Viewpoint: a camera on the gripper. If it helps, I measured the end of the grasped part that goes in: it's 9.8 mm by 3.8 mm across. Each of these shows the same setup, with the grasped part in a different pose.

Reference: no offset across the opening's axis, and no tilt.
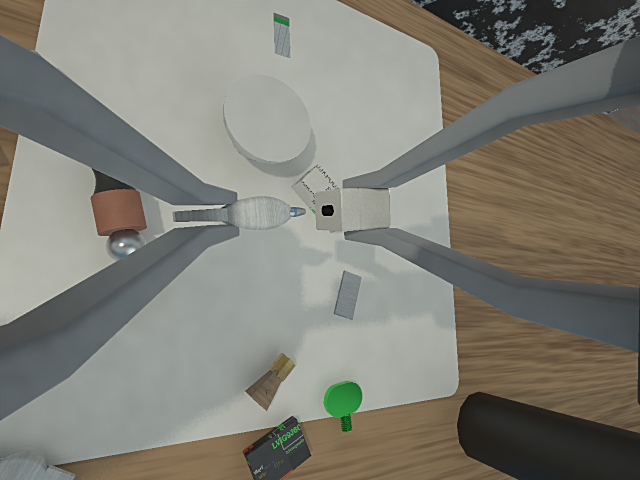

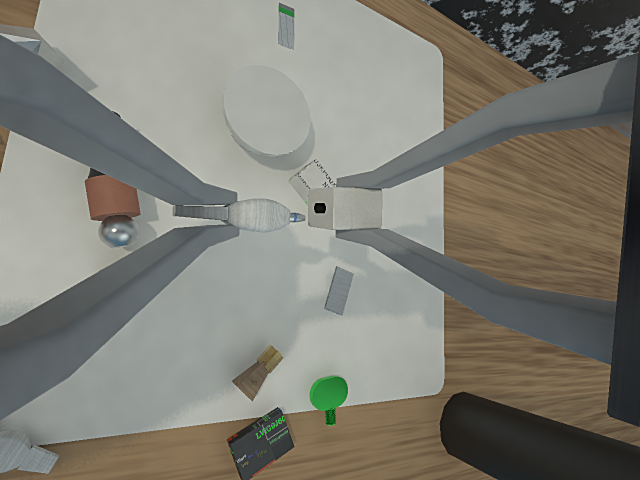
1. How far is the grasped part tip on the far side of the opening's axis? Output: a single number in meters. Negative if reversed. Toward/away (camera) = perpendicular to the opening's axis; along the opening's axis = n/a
-0.0016
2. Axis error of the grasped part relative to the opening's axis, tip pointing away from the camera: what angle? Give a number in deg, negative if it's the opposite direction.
0.2
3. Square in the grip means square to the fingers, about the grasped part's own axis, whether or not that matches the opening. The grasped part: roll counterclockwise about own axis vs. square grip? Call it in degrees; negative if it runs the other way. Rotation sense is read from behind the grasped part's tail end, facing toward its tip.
0.0
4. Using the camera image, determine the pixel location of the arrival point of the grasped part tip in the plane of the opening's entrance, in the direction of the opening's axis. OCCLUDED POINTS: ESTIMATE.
(321, 217)
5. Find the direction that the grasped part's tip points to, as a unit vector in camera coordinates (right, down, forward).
[0.88, 0.03, 0.47]

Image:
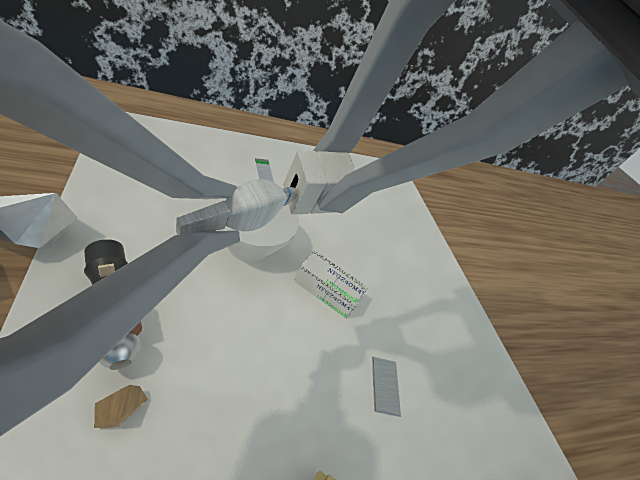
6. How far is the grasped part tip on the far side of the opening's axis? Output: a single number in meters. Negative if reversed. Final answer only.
-0.0027
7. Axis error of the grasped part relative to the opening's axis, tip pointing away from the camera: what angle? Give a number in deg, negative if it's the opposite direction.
10.3
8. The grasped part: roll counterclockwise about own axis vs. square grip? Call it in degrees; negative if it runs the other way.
31.6
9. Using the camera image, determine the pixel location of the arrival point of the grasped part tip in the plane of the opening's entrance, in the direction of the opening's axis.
(296, 193)
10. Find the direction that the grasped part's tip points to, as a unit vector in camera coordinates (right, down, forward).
[0.78, -0.31, 0.54]

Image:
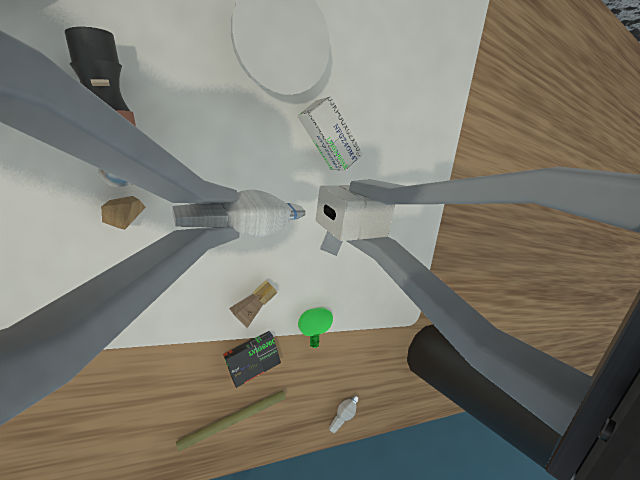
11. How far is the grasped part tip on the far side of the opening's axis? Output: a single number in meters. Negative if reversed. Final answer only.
0.0022
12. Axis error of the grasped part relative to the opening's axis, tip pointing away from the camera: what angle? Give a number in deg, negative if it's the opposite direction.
-0.1
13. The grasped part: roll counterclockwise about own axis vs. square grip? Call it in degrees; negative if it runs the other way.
-25.5
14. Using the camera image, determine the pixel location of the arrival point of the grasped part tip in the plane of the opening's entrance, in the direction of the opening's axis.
(326, 209)
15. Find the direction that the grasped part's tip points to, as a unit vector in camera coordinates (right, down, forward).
[0.89, -0.07, 0.46]

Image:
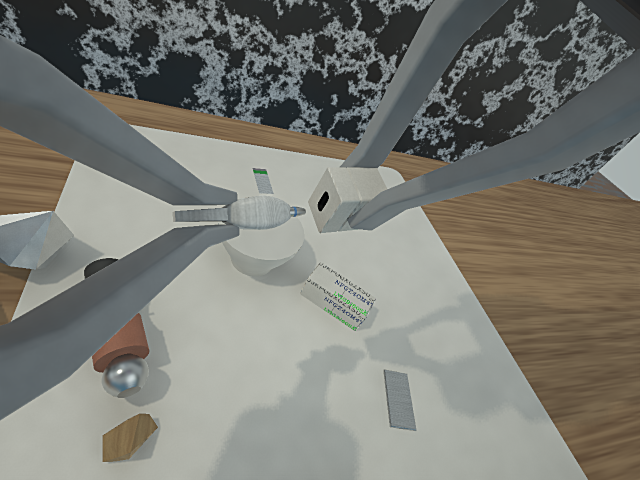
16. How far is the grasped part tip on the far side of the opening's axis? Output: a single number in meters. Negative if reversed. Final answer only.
0.0044
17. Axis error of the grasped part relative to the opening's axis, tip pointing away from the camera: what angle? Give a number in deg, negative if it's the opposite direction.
-0.7
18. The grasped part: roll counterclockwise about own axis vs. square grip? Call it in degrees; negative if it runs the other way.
1.5
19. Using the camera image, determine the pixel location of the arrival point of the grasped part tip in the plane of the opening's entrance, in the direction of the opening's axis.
(318, 210)
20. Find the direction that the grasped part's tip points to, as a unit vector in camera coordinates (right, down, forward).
[0.89, -0.07, 0.46]

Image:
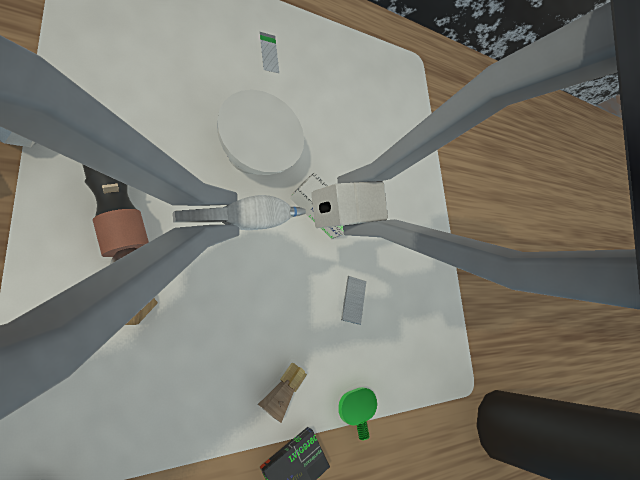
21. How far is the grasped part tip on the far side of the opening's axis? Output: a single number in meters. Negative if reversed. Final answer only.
-0.0025
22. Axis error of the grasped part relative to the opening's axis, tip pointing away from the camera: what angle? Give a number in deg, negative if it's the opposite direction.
-0.1
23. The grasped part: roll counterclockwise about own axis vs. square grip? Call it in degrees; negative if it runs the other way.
3.7
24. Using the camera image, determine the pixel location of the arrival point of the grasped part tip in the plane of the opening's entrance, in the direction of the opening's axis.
(327, 209)
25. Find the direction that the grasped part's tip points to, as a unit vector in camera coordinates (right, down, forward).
[0.89, -0.07, 0.46]

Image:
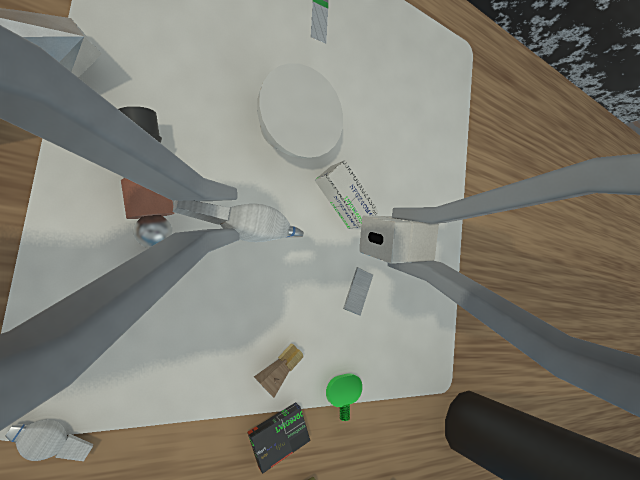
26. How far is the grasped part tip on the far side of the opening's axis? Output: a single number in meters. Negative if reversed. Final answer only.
0.0093
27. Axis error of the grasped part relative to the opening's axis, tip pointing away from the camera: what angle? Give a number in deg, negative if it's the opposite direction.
1.9
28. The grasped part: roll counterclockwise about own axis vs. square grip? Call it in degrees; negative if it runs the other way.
8.1
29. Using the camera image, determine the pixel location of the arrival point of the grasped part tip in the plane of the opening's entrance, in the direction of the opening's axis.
(362, 233)
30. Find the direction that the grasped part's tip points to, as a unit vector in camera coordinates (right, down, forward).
[0.85, 0.21, 0.48]

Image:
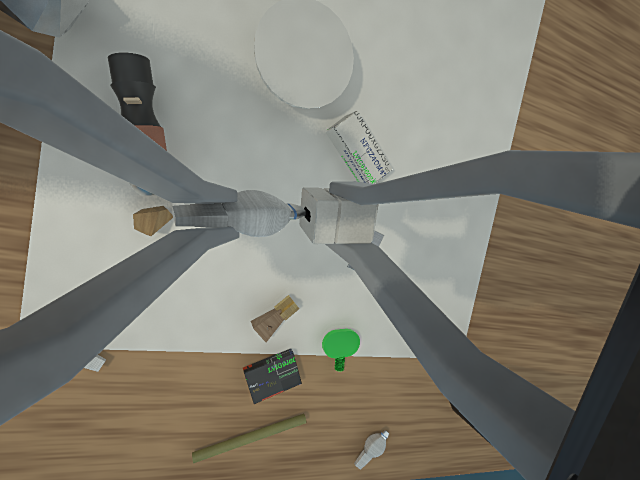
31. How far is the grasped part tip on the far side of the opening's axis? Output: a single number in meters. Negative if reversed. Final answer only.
0.0044
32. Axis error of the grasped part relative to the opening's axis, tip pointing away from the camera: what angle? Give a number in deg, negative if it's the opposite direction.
10.4
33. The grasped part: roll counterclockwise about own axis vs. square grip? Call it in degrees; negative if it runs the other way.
-25.0
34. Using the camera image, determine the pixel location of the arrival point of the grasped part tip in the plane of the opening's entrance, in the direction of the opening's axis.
(304, 210)
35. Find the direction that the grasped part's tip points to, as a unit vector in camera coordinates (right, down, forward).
[0.89, -0.07, 0.46]
